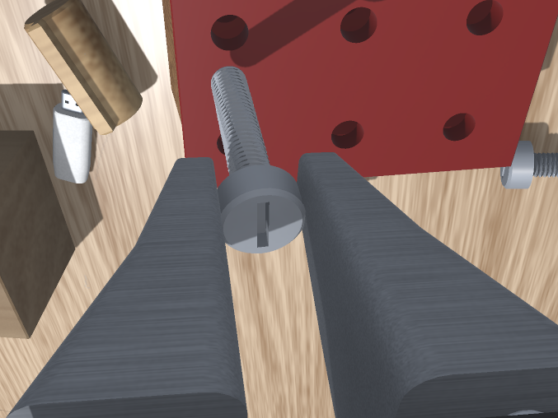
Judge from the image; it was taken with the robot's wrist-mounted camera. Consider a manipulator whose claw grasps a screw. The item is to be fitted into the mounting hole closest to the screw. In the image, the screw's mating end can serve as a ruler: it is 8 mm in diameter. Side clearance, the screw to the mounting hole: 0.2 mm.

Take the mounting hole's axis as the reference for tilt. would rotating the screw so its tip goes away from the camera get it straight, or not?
yes

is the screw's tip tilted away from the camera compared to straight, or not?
no

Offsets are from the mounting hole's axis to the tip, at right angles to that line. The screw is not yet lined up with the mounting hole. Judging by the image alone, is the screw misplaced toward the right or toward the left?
Toward the left

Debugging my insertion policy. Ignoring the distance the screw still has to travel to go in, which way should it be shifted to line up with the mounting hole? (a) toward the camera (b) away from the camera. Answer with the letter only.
a

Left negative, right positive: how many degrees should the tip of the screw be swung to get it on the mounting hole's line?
2°

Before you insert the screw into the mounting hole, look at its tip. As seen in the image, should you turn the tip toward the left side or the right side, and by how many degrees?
The right side, 2 degrees
